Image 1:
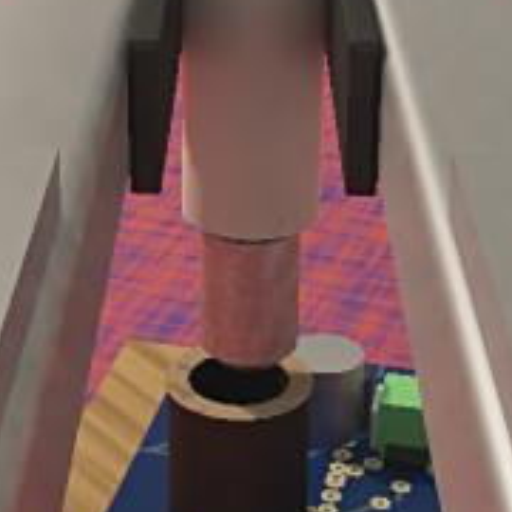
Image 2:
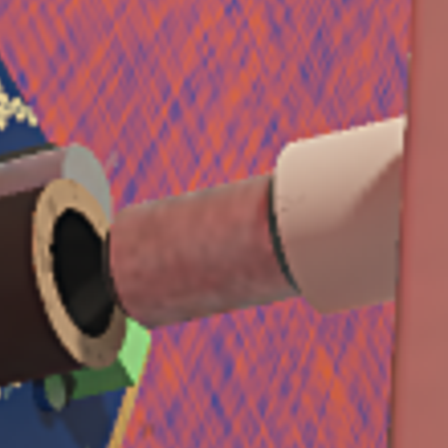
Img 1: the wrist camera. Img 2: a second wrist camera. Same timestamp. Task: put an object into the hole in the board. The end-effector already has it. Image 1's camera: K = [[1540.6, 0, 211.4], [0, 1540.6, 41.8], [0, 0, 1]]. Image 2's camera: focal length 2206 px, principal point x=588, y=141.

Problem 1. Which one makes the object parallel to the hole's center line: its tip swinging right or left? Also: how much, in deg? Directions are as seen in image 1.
0 degrees
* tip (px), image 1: x=248, y=353
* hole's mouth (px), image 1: x=239, y=379
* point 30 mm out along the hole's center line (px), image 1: x=243, y=60
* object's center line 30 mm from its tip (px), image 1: x=253, y=31
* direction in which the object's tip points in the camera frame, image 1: [-0.01, 0.95, 0.32]
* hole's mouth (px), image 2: x=82, y=273
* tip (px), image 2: x=122, y=271
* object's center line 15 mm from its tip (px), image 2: x=325, y=226
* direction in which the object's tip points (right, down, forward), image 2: [-0.95, 0.22, 0.22]
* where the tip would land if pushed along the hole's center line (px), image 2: x=88, y=279
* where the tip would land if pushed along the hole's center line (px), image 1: x=248, y=379
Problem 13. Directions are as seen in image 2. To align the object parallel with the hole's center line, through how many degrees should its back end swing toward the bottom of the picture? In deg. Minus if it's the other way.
0
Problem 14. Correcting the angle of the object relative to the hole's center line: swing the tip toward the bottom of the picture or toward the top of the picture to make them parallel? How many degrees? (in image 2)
0 degrees
